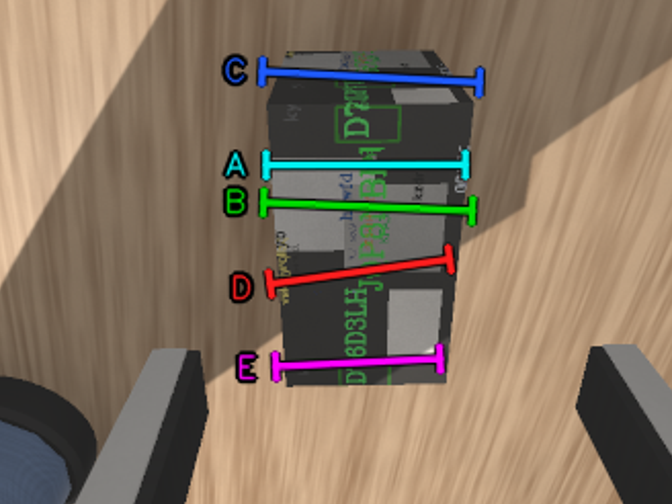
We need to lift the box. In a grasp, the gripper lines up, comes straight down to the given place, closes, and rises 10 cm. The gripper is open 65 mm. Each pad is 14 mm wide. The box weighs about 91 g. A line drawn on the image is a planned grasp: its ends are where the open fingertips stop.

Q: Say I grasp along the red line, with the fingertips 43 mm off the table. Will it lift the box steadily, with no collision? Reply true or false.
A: true
